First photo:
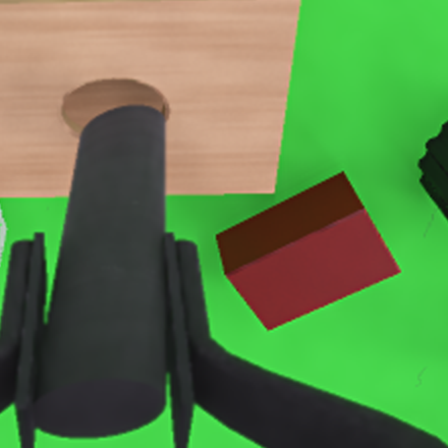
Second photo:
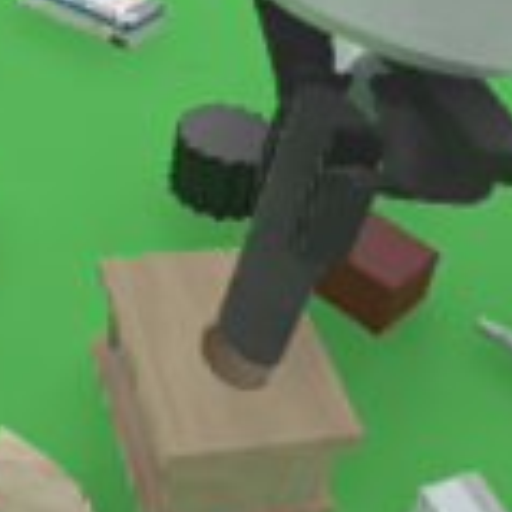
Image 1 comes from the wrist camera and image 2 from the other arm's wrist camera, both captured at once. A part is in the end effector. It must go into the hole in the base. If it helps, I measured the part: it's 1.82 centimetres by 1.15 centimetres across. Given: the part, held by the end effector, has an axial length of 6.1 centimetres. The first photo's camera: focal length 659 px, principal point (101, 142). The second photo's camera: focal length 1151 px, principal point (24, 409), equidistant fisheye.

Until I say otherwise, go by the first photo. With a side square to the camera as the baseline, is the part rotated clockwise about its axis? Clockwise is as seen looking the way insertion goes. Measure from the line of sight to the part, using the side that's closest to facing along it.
No
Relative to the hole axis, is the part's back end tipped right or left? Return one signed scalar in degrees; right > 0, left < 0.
-4.7
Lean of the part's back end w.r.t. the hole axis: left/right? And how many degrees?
4.7 degrees left
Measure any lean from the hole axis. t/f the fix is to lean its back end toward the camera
true
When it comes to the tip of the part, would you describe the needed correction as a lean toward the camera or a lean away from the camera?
Away
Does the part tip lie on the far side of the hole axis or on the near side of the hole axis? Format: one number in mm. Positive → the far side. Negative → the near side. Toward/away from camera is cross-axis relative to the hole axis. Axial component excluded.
3.1
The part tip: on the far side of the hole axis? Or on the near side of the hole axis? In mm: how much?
3.1 mm to the far side
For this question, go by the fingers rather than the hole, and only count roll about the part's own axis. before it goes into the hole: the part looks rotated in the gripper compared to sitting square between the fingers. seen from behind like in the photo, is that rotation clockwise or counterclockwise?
counterclockwise
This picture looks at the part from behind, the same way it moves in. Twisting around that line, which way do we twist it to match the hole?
Clockwise.
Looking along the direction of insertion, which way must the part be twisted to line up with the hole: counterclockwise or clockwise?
clockwise
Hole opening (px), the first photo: (113, 112)
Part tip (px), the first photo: (122, 132)
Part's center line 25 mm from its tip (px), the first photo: (114, 216)
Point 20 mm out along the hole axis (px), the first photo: (115, 167)
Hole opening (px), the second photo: (236, 353)
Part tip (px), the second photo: (249, 337)
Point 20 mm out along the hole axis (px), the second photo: (253, 282)
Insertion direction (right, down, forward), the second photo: [-0.05, 0.68, 0.74]
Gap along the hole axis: 2.7 mm
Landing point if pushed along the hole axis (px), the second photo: (247, 346)
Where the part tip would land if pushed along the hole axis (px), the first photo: (121, 125)
